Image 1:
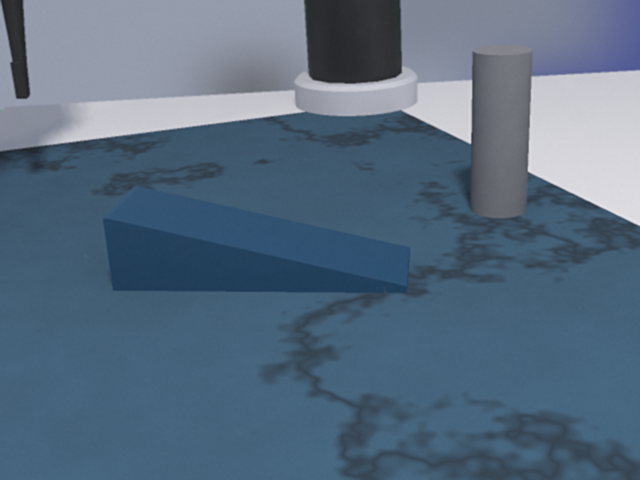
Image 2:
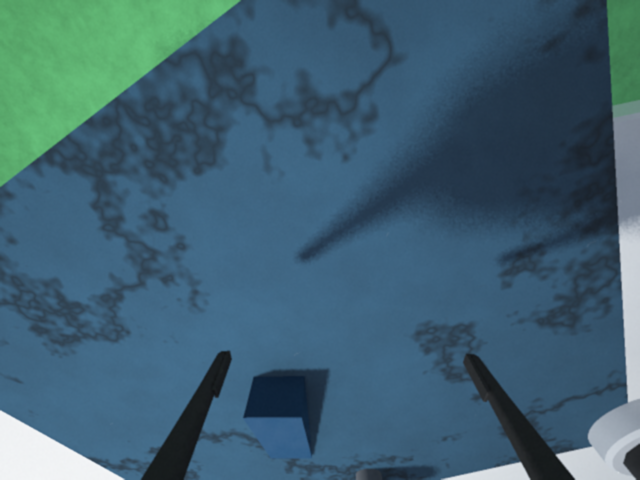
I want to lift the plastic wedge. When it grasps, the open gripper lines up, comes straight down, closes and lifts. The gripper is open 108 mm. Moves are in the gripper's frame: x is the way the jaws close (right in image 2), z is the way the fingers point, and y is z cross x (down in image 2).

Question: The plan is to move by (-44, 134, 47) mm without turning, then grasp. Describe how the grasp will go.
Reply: It's held firmly, and lifts cleanly.

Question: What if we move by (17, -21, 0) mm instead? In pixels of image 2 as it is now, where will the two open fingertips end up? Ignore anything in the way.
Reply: (264, 320) and (517, 323)

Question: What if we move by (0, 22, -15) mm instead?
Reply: (228, 414) and (467, 418)
